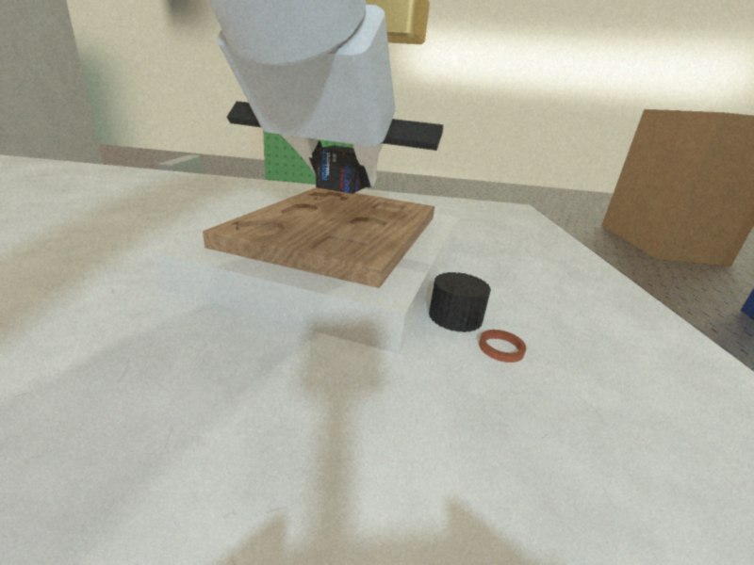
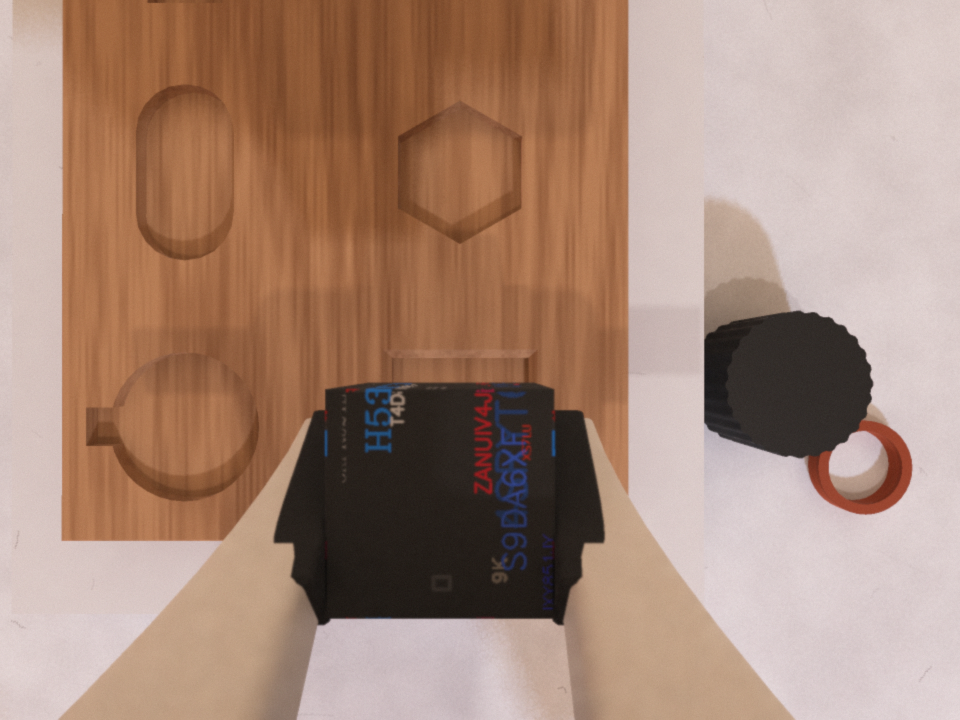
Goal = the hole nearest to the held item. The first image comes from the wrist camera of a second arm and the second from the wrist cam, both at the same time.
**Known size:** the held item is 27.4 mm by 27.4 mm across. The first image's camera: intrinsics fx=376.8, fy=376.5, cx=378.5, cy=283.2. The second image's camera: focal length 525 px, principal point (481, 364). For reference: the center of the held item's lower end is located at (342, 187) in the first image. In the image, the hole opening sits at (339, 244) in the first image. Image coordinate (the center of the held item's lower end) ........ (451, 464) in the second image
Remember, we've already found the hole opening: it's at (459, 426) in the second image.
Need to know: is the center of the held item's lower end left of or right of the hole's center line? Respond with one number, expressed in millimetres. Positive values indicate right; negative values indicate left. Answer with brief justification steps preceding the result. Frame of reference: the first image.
Leading end at (342, 187), hole at (339, 244)
Gap along the axis ≈ 42.6 mm
Pushed straight in, it lands at (339, 244)
Its miss has a component of 0.2 px left
Scale that way ≈ 1.35 px/mm
Offset = 0.2 / 1.35 = 0.1 mm
So: -0.1
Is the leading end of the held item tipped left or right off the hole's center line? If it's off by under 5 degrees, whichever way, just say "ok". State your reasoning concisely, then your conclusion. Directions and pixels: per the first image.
Leading end at (342, 187)
20 mm back along its center line: (343, 157)
If it were straight, that would be at (343, 157)
The difference has a component of 0.0 px left
At about 1.5 px/mm, that's 0.0 / 1.5 = 0.0 mm
Its rear end leans asin(0.0 / 20) = 0° that way
So: ok
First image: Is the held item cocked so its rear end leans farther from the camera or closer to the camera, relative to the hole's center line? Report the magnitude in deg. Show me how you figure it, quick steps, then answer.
If it were straight, the held item would be seen about 78° from end-on
It's seen about 78° from end-on
Its rear end leans 78 - 78 = 0°
So: 0 degrees
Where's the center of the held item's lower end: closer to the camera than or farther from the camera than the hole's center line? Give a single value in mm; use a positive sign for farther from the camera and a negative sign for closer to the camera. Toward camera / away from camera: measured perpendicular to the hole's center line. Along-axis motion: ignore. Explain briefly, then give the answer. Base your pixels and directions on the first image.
Leading end at (342, 187), hole at (339, 244)
Gap along the axis ≈ 42.6 mm
Pushed straight in, it lands at (339, 244)
Its miss has a component of 0.6 px closer to the camera
Scale that way ≈ 0.48 px/mm
Offset = 0.6 / 0.48 = 1.2 mm
So: -1.2
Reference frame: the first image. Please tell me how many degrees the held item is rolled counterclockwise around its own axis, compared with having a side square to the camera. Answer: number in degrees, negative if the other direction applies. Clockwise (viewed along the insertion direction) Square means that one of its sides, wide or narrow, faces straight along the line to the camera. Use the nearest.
-23
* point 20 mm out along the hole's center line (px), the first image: (341, 218)
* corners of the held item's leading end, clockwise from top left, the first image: (315, 187), (332, 181), (367, 186), (353, 194)
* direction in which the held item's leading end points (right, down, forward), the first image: [-0.09, 0.89, 0.44]
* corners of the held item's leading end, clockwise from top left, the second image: (369, 382), (533, 382), (534, 546), (369, 546)
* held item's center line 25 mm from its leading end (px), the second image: (439, 504)
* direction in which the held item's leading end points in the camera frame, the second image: [0.00, 0.00, 1.00]
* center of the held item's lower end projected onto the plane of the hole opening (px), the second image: (461, 432)
